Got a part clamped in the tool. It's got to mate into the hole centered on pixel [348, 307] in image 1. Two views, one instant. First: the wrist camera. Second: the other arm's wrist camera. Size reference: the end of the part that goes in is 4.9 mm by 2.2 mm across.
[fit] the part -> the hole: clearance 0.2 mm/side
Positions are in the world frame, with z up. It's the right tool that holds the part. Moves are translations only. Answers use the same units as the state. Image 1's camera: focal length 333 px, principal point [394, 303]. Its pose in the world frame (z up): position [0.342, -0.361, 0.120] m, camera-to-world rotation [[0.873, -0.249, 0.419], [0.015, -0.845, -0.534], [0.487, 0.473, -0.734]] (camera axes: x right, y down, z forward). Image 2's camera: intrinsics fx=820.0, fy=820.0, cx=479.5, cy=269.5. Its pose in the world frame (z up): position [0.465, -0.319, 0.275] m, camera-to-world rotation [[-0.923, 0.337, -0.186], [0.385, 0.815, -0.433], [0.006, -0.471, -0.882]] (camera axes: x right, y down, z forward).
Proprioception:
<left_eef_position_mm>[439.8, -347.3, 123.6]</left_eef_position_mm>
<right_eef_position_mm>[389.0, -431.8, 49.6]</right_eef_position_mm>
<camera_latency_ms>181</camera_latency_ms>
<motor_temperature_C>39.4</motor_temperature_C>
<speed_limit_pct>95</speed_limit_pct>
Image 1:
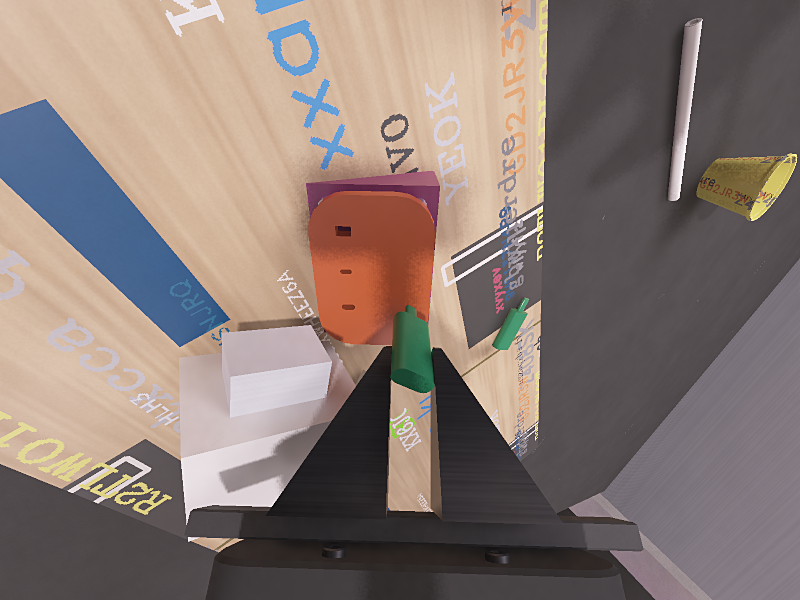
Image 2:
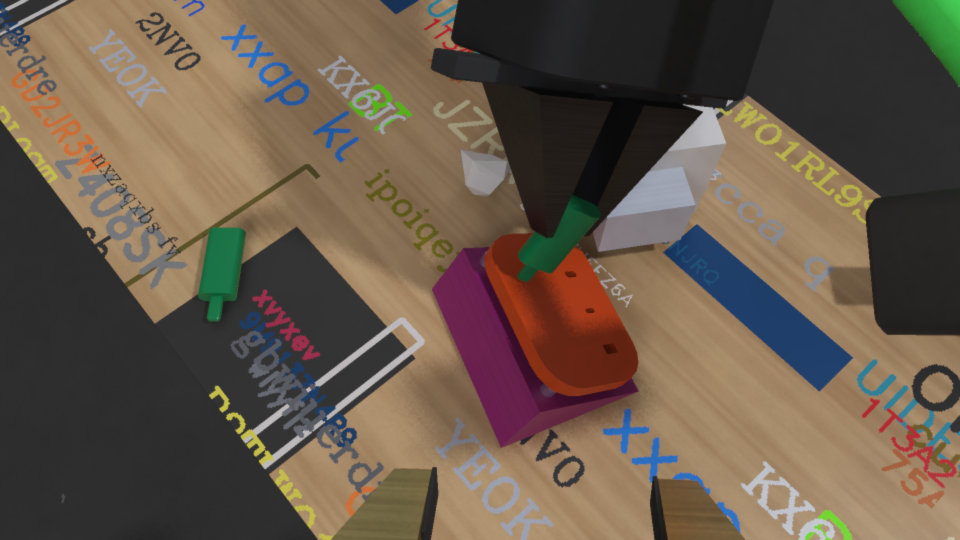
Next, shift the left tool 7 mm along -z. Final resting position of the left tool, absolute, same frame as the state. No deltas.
[439.8, -347.3, 116.6]

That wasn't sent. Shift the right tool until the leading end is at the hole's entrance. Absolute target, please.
[368.6, -433.1, 35.9]
